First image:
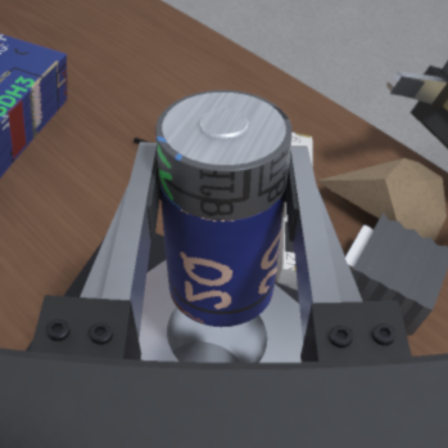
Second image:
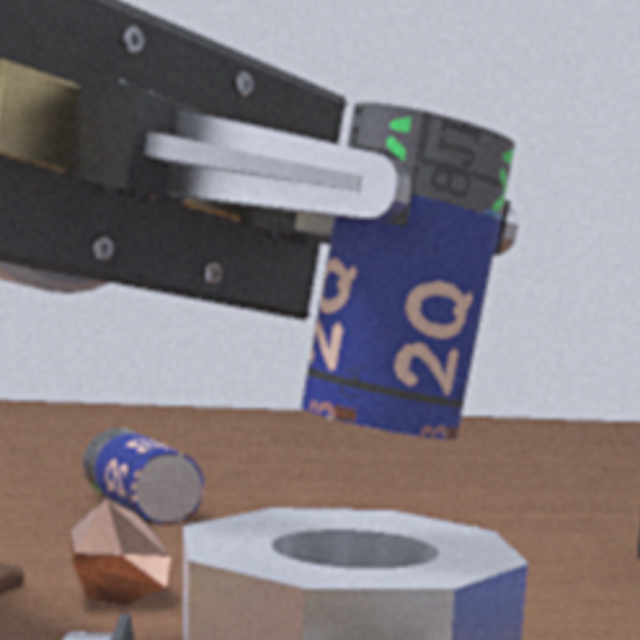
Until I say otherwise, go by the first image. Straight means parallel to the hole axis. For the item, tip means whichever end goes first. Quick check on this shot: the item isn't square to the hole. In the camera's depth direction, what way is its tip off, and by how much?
Toward the camera, 2°
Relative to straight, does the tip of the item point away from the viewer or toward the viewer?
toward
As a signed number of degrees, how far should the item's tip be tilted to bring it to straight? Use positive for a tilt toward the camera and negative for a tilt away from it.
-2°
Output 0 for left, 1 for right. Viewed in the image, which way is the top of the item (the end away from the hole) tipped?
0
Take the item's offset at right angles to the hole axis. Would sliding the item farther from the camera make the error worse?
Yes
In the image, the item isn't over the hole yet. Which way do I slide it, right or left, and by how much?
Right, 3.1 mm
